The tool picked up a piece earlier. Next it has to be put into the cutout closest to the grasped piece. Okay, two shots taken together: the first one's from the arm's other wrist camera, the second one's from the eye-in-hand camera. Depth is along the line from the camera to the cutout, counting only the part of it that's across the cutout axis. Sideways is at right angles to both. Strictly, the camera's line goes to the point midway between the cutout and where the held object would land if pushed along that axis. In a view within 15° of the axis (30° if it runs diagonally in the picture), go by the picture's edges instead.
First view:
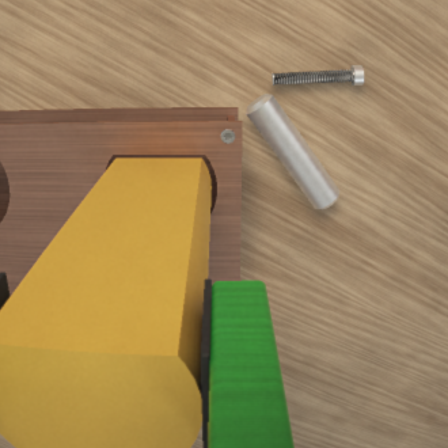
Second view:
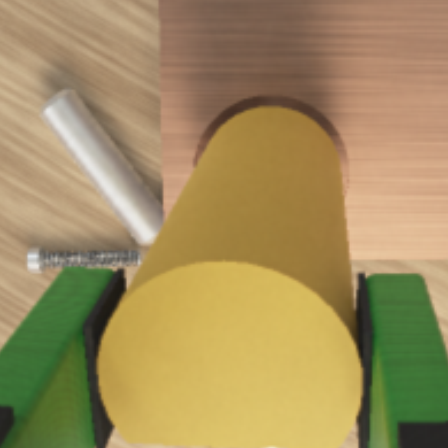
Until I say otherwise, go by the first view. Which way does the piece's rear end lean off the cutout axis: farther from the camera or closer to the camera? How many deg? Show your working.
Tip at (159, 186)
50 mm back along its center line: (141, 235)
If it were straight, that would be at (141, 235)
The difference has a component of 0.1 px closer to the camera
At about 2.97 px/mm, that's 0.1 / 2.97 = 0.0 mm
Its rear end leans asin(0.0 / 50) = 0° that way
So: 0°
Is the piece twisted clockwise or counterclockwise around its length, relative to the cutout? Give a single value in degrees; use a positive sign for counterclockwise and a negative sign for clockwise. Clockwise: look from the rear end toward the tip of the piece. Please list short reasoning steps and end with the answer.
Across its tip, its midline runs from (108, 186) to (211, 186)
Matched to the cutout, that would run from (108, 186) to (211, 186)
So it's rolled about 0°
So: 0
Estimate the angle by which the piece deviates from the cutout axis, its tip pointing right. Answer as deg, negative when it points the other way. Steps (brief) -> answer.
Tip at (159, 186)
50 mm back along its center line: (141, 235)
If it were straight, that would be at (141, 235)
The difference has a component of 0.1 px left
At about 3.28 px/mm, that's 0.1 / 3.28 = 0.0 mm
Its rear end leans asin(0.0 / 50) = 0° that way
So: 0
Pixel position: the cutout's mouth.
(159, 189)
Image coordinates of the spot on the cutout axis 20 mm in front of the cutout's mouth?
(153, 205)
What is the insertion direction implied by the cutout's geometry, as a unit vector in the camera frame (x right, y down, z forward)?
[0.00, -0.25, 0.97]
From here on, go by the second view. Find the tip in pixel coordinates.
(271, 175)
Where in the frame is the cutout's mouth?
(271, 172)
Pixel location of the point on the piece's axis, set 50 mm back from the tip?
(260, 229)
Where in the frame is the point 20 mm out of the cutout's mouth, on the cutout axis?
(267, 190)
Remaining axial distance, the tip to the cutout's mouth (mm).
0.2 mm
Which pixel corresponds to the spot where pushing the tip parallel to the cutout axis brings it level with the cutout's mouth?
(271, 175)
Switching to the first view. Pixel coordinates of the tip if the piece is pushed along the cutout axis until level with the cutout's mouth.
(159, 186)
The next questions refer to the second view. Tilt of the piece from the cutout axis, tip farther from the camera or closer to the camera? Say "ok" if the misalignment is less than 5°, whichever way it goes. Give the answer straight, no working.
ok
